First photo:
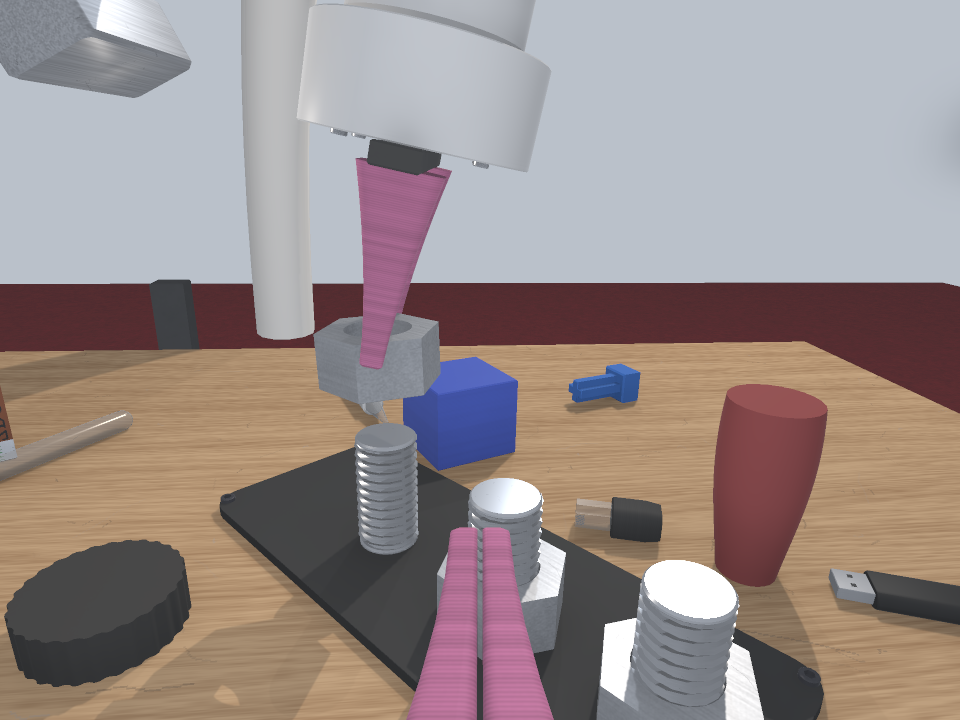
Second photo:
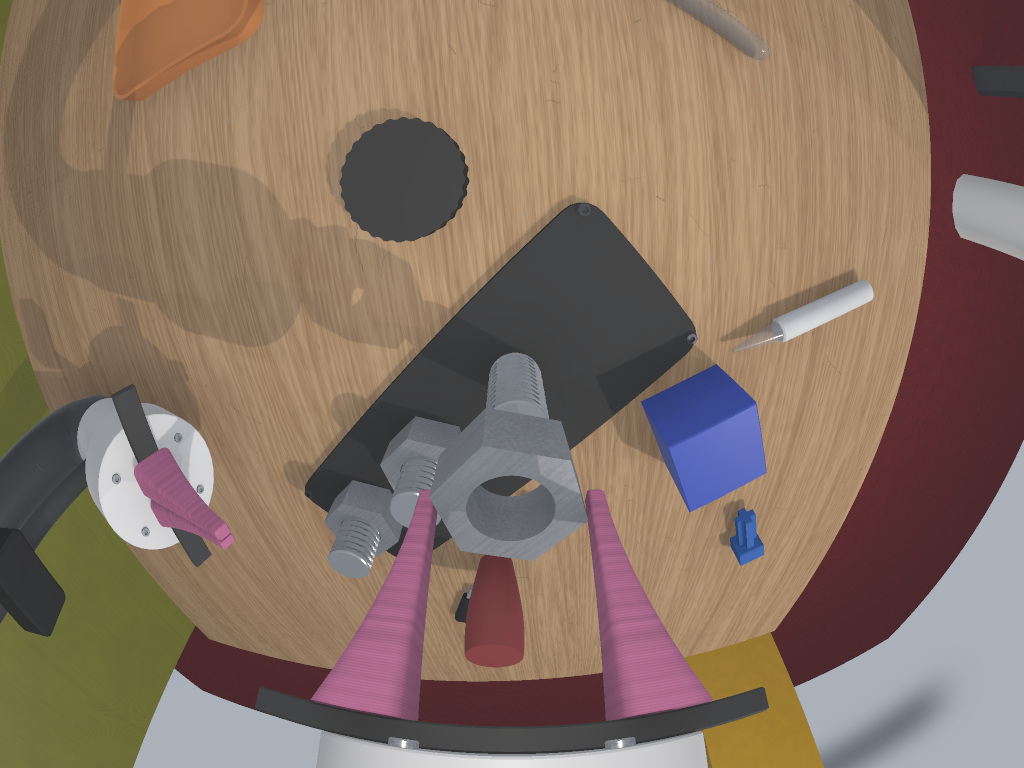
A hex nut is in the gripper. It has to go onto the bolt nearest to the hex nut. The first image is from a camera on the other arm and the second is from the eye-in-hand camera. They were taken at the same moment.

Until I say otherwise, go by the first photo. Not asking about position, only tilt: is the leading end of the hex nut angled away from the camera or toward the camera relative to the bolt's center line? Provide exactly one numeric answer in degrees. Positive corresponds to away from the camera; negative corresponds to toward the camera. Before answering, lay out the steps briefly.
If it were straight, the hex nut would be seen about 70° from end-on
It's seen about 70° from end-on
Its tail end leans 70 - 70 = 0°
So: 0
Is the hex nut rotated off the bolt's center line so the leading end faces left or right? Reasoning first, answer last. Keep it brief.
Leading end at x=381, y=381
10 mm back along its center line: x=379, y=355
If it were straight, that would be at x=381, y=355
The difference has a component of 1.0 px left
At about 2.82 px/mm, that's 1.0 / 2.82 = 0.4 mm
Its tail end leans asin(0.4 / 10) = 2° that way, so its leading end points right
So: Right
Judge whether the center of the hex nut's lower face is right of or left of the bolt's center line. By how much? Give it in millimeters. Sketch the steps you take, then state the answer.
Leading end at x=381, y=381, bolt at x=385, y=434
Gap along the axis ≈ 22.4 mm
Pushed straight on, it lands at x=383, y=437
Its miss has a component of 2.1 px left
Scale that way ≈ 2.68 px/mm
Offset = 2.1 / 2.68 = 0.8 mm
So: Left, 0.8 mm
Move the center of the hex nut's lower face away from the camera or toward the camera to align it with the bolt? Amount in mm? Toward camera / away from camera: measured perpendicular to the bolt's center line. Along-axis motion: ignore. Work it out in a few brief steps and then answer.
The first photo: leading end at x=381, y=381, bolt at x=385, y=434
The second photo: leading end at x=510, y=466, bolt at x=517, y=429
Let g be the gap along the axis, d the offset away from the first photo's camera, and s the offset to the right in the first photo
s ≈ -0.8 mm
In the first photo it looks 19.2 mm out along the axis: 0.91 g + 0.42 d = 19.2
In the second photo it looks -2.7 mm across the axis (right is positive): 0.99 d + 0.1 s = -2.7
Solving: g = 22.3 mm, d = -2.6 mm
So: Away, 2.6 mm
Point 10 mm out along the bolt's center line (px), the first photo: x=384, y=410
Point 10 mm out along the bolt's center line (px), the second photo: x=517, y=445
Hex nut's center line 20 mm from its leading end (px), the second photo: x=510, y=509
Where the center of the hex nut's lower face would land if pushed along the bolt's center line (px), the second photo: x=509, y=428
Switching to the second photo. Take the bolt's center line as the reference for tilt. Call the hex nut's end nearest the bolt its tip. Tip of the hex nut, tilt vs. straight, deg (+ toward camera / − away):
-2°
